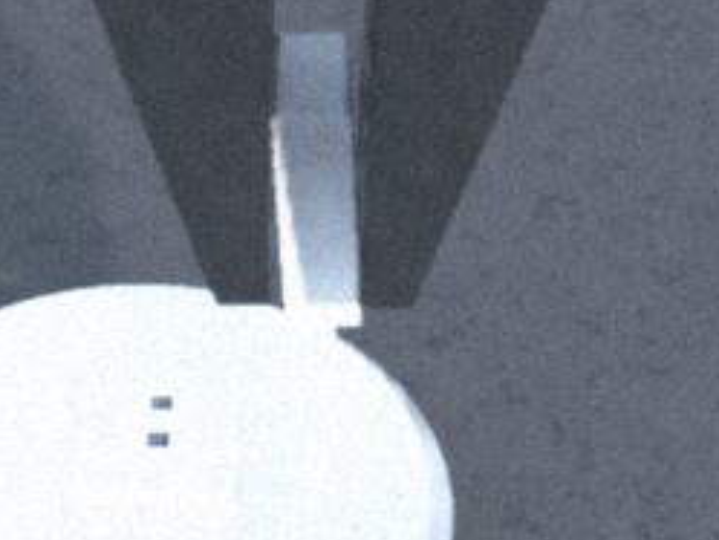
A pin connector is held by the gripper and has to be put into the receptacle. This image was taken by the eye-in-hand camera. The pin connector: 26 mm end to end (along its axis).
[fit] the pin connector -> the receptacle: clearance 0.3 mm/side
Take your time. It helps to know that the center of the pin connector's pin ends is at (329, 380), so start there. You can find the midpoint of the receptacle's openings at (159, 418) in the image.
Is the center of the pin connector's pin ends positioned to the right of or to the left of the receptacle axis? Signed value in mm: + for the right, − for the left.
+11.4
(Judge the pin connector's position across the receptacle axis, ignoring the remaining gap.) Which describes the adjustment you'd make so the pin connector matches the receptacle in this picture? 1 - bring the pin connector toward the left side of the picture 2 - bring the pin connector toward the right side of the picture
1
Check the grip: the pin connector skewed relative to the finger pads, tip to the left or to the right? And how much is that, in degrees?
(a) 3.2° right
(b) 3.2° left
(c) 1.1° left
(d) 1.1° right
a
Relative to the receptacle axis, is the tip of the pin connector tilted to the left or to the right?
right
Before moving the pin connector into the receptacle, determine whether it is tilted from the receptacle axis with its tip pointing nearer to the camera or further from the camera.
further
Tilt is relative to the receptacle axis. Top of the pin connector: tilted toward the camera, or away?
Toward
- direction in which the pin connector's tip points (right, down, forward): [0.04, 0.76, 0.65]
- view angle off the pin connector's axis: 43.0°
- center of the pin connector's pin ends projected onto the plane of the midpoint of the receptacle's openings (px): (328, 413)
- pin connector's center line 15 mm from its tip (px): (319, 214)
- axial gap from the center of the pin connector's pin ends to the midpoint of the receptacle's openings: 3.1 mm
